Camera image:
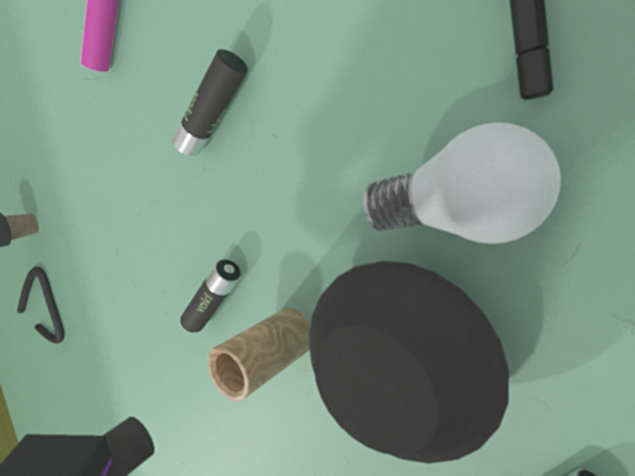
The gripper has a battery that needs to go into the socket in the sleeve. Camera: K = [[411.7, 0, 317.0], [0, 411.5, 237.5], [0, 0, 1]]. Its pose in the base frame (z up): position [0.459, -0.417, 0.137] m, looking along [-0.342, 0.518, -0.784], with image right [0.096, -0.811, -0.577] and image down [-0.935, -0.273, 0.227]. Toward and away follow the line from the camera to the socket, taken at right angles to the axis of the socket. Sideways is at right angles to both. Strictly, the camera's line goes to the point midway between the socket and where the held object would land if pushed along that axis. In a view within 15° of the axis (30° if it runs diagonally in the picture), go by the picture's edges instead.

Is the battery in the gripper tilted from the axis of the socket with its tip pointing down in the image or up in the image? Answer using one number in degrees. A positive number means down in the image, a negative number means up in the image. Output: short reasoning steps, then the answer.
Tip at (142, 435)
10 mm back along its center line: (112, 457)
If it were straight, that would be at (111, 455)
The difference has a component of 2.0 px down in the image
At about 3.38 px/mm, that's 2.0 / 3.38 = 0.6 mm
Its back end leans asin(0.6 / 10) = 3° that way, so its tip points up in the image
Answer: -3

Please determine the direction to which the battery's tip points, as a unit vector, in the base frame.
[0.08, 0.01, -1.00]

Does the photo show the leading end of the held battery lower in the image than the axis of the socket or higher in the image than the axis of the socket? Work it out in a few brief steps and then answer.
Tip at (142, 435), socket at (227, 374)
Gap along the axis ≈ 38.2 mm
Pushed straight in, it lands at (230, 376)
Its miss has a component of 3.8 px down in the image
Scale that way ≈ 2.57 px/mm
Offset = 3.8 / 2.57 = 1.5 mm
Answer: lower

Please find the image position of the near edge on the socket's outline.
(237, 367)

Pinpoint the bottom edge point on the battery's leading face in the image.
(153, 454)

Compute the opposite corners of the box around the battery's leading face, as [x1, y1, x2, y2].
[128, 415, 155, 454]

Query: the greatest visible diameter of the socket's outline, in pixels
43 px

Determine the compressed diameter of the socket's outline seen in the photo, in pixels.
24 px

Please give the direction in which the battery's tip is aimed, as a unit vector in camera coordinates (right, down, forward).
[0.58, -0.31, 0.76]

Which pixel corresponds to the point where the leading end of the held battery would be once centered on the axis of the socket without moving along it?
(138, 431)
